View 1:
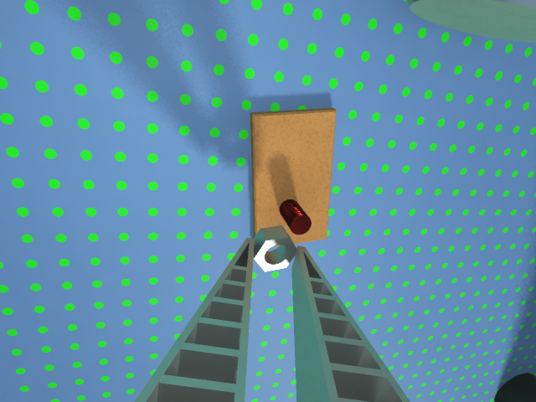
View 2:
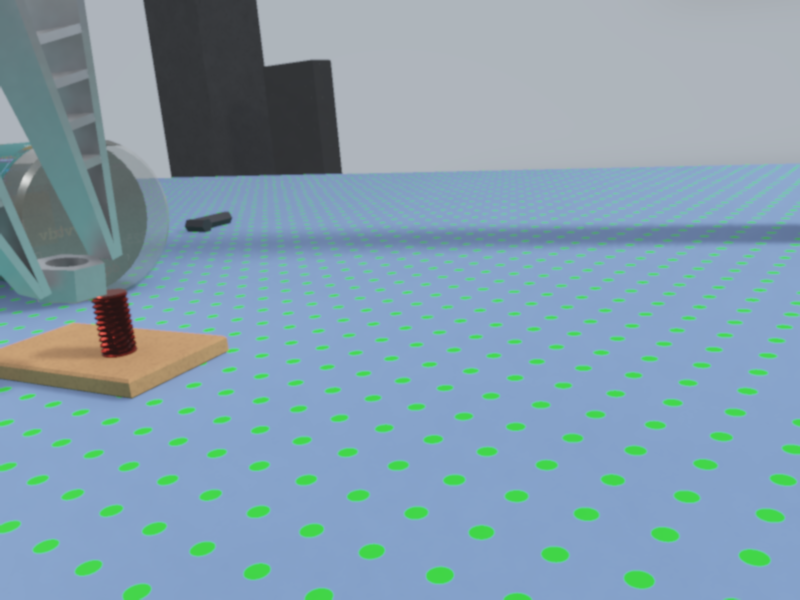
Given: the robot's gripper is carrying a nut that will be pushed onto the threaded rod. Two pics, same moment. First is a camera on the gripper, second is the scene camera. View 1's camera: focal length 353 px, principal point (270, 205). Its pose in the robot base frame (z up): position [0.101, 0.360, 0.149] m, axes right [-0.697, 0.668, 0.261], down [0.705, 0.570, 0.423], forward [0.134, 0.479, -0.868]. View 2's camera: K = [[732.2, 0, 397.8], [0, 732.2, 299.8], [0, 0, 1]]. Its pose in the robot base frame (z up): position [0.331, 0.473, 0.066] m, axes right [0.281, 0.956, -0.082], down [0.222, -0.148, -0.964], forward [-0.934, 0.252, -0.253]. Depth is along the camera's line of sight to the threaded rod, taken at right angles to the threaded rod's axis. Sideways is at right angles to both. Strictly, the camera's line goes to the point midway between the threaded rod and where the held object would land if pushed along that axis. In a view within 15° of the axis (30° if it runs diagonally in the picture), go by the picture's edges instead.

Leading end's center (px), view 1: (270, 241)
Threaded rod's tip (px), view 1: (301, 225)
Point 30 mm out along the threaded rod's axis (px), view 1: (329, 265)
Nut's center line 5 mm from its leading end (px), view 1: (273, 249)
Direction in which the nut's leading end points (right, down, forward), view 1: [-0.29, -0.53, 0.80]
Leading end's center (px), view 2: (70, 294)
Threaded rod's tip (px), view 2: (108, 292)
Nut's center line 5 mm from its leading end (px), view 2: (68, 275)
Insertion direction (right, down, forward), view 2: [0.08, 0.96, 0.25]
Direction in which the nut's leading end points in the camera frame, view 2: [-0.04, 0.96, 0.28]
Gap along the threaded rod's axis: 3.6 mm
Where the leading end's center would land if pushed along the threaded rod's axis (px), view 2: (72, 307)
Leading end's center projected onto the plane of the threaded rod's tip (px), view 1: (268, 237)
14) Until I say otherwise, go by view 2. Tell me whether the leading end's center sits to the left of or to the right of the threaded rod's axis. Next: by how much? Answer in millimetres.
9.4 mm left
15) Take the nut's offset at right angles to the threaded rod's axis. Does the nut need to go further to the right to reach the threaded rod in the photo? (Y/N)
Y
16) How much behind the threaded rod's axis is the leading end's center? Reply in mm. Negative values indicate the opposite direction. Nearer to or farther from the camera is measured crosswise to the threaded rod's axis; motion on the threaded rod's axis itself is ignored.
-12.0
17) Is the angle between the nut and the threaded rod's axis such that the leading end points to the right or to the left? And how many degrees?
6 degrees left
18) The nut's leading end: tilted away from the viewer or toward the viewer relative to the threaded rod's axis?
Away
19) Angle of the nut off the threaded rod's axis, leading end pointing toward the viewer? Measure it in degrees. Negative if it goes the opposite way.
-5
